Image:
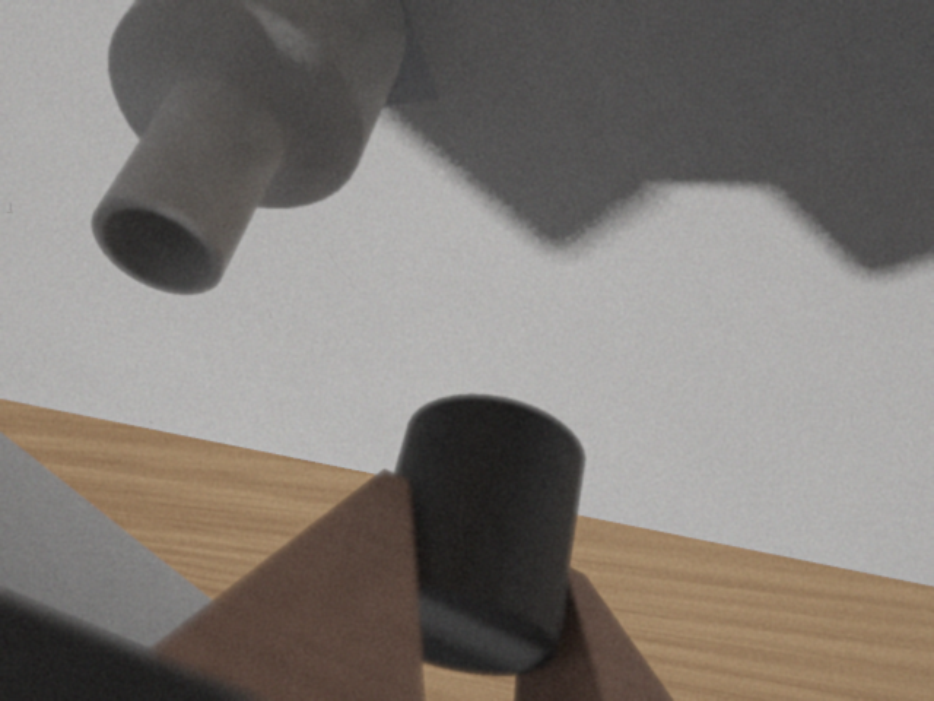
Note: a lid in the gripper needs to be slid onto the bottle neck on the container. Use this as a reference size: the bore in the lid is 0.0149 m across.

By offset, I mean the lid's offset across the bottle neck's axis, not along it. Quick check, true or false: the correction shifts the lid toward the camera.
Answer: True
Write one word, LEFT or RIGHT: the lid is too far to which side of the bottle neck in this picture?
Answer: RIGHT
